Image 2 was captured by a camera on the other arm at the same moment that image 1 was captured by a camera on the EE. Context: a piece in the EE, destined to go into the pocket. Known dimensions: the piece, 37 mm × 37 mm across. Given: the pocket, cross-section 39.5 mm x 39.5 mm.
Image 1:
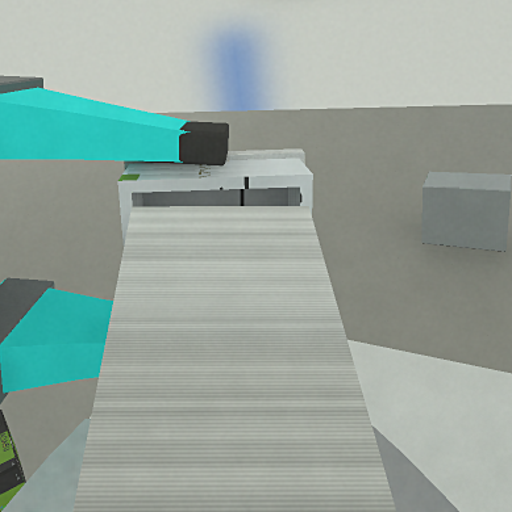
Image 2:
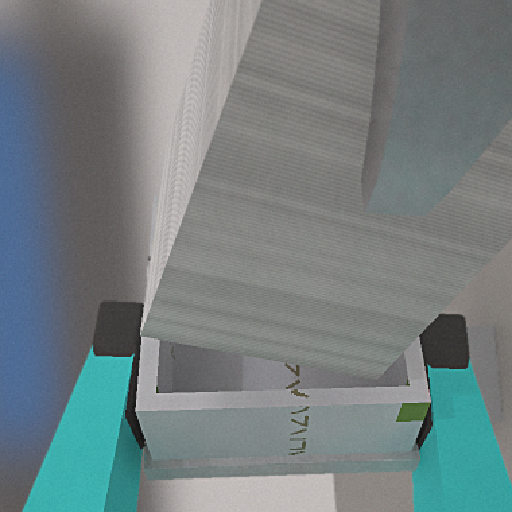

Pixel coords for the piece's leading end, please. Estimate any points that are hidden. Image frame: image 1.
(218, 268)

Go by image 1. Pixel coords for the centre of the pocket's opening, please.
(218, 267)

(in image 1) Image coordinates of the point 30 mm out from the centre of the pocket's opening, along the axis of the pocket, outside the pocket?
(221, 332)

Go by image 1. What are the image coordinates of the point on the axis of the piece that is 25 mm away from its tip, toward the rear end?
(222, 358)

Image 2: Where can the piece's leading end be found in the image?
(264, 265)

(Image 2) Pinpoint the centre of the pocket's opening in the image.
(279, 288)

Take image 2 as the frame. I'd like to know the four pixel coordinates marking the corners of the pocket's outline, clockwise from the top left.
(168, 206), (379, 202), (409, 386), (156, 393)

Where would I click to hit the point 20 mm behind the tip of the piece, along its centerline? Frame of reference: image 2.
(309, 181)

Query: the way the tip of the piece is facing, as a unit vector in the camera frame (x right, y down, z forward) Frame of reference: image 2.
[-0.35, 0.53, 0.77]

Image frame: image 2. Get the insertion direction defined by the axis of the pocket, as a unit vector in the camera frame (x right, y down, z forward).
[-0.02, 0.56, 0.83]

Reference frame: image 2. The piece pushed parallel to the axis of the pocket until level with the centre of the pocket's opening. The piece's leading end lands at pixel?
(264, 288)

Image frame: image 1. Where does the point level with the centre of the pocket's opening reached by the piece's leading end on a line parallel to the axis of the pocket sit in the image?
(218, 257)

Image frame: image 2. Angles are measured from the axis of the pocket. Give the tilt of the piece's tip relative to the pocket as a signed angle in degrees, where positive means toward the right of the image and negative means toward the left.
-19°

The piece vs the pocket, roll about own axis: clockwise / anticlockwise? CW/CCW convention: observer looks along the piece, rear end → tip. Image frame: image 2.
Clockwise

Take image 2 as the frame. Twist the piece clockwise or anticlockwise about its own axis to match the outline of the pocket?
Anticlockwise
